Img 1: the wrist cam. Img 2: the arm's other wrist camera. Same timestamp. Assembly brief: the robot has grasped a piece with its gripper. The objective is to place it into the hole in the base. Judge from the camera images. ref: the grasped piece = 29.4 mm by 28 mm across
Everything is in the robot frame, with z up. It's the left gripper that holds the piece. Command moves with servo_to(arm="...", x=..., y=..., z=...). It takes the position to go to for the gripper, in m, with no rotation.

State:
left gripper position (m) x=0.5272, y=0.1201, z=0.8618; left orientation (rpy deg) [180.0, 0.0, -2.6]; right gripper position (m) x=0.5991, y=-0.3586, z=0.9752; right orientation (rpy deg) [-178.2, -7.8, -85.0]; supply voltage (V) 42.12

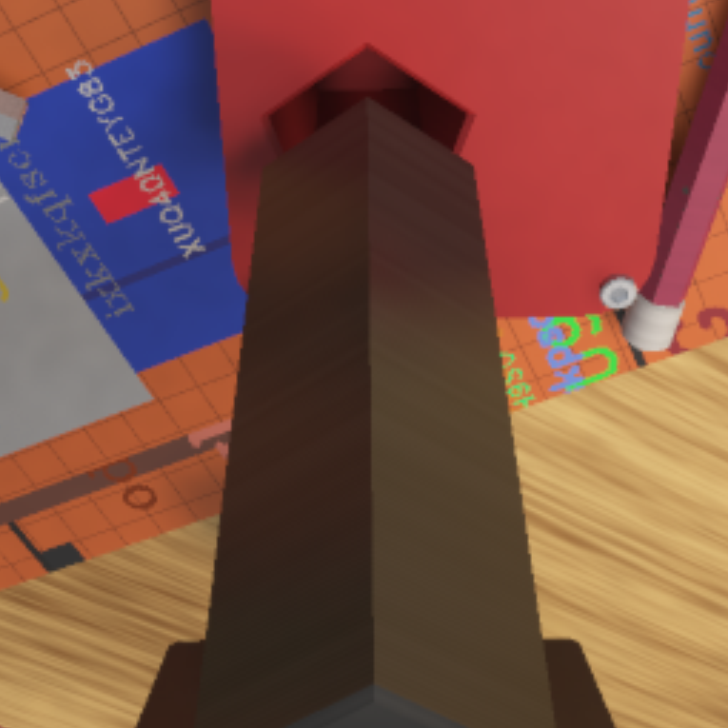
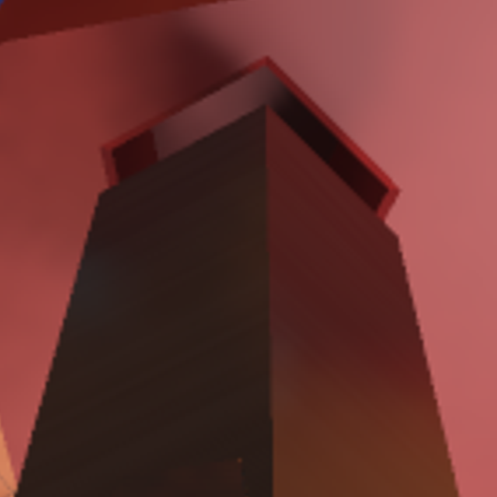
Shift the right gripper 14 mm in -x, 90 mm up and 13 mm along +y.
servo_to(arm="right", x=0.5851, y=-0.3456, z=1.0652)
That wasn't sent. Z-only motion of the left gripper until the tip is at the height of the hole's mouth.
servo_to(arm="left", x=0.5272, y=0.1201, z=0.8480)
